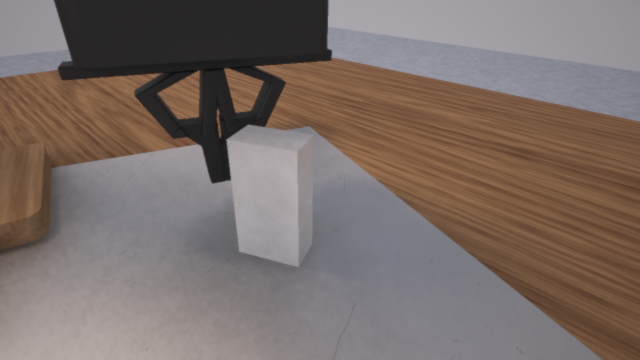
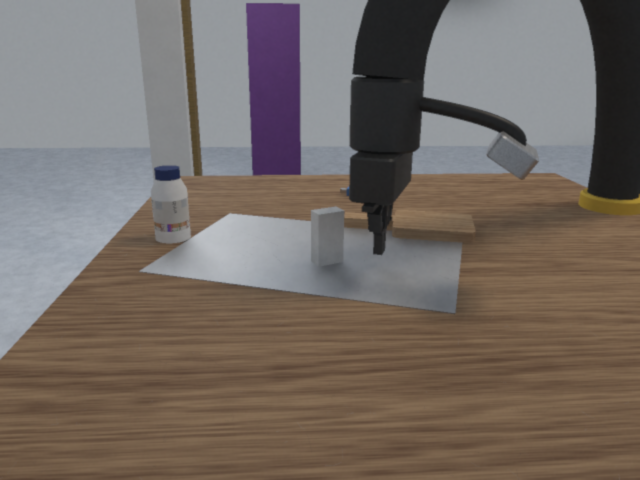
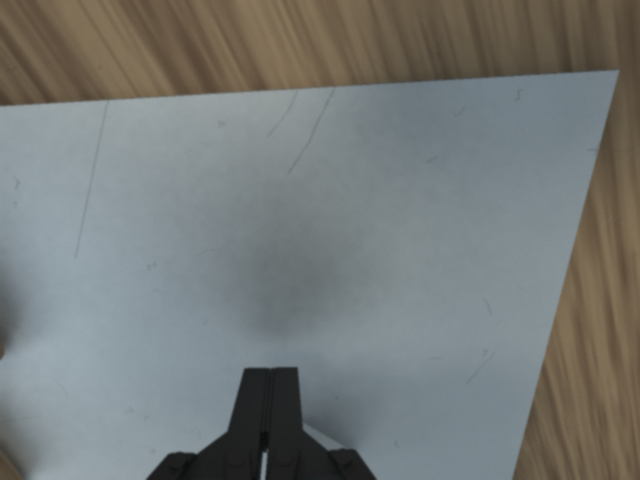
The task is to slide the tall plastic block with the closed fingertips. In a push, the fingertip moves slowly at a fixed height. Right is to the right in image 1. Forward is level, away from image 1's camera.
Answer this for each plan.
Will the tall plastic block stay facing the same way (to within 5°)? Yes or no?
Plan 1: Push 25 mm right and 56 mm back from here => No
